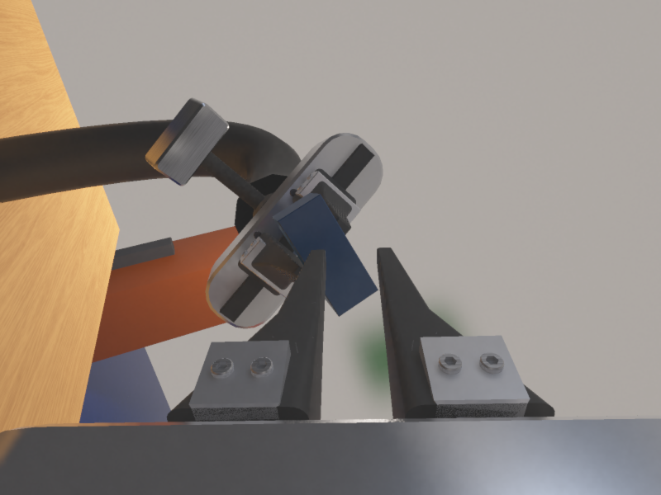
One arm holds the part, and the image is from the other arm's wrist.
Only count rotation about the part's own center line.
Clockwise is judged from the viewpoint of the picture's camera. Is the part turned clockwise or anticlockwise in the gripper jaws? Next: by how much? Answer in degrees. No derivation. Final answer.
17° clockwise
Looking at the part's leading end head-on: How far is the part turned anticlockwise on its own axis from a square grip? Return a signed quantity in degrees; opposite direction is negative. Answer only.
-17
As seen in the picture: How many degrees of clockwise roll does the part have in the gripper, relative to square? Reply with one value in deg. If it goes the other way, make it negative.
+17
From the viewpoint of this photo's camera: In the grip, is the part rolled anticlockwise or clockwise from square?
Clockwise
